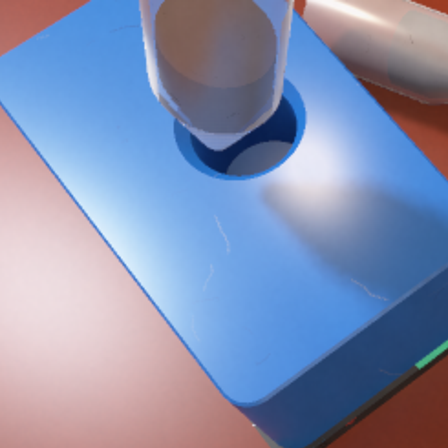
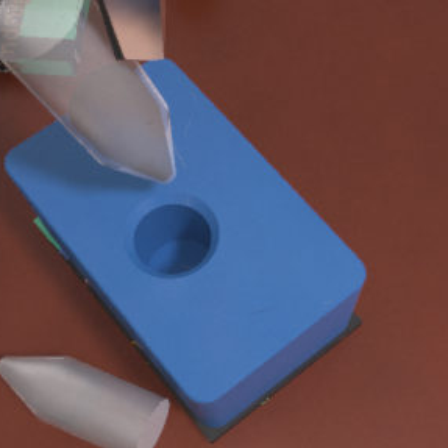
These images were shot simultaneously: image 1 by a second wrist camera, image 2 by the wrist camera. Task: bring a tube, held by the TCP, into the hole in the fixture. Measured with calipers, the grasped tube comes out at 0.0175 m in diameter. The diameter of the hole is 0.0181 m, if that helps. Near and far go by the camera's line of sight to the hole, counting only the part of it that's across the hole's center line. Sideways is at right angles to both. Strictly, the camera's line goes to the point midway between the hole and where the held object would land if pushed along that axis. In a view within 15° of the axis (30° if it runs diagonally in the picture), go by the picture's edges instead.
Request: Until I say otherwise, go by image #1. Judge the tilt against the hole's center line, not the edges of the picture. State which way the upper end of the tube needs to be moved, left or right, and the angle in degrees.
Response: Left, 16 degrees

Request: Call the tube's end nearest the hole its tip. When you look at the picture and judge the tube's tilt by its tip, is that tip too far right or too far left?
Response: The tip is too far left.

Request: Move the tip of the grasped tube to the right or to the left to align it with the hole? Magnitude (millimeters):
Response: Right, 4.5 mm

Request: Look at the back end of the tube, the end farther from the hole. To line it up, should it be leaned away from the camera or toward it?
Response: Away

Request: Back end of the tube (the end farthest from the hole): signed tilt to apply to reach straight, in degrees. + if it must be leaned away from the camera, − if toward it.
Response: 11°

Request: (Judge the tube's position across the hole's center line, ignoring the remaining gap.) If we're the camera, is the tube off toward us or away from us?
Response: toward us

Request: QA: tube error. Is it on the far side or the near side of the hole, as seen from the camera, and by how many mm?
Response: Near side, 8.0 mm
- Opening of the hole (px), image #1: (240, 121)
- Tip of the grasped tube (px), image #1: (216, 137)
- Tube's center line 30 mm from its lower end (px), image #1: (217, 6)
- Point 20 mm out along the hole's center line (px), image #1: (197, 39)
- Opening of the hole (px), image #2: (171, 234)
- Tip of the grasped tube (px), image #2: (166, 175)
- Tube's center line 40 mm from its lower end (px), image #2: (48, 29)
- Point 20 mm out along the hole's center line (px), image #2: (156, 184)
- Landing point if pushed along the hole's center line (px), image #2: (172, 198)
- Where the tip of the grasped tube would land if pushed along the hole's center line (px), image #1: (235, 170)
